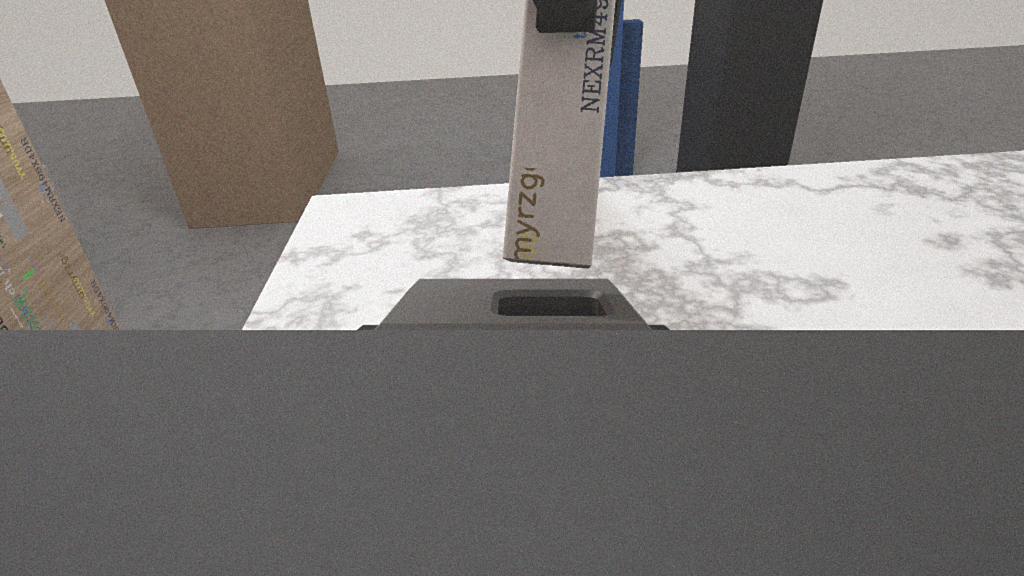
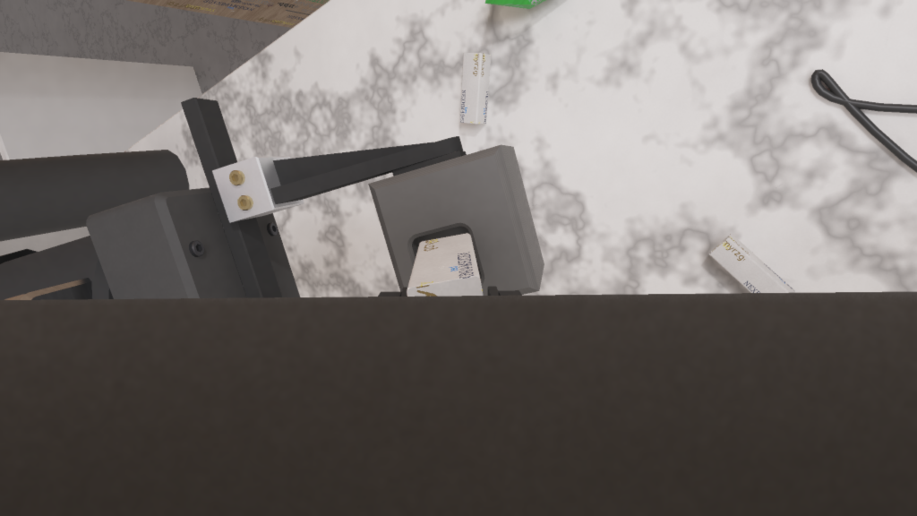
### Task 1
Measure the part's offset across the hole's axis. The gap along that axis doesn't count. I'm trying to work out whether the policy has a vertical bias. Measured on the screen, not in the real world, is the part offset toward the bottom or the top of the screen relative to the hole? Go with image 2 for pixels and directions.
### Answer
Top

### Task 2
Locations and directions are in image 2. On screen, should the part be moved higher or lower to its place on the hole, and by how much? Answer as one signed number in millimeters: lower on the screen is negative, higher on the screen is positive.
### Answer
-1.1 mm

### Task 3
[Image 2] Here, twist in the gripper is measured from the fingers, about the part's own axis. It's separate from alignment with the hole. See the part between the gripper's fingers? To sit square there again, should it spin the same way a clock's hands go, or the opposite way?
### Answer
It should spin the same way as a clock's hands, by 10.0°.

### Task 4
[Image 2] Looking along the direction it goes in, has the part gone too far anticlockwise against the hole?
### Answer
No

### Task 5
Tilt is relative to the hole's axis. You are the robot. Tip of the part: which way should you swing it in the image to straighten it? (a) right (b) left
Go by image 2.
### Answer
a

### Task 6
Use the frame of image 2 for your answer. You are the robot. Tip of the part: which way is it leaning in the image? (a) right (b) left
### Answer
b

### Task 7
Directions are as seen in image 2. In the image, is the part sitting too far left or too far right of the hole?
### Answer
Right

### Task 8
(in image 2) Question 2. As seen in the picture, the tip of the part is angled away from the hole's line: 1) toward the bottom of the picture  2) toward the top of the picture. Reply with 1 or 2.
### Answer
2

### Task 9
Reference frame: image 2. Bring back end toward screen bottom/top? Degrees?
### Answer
Toward screen top, 1.9°

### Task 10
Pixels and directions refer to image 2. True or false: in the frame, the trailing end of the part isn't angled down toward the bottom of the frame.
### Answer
False
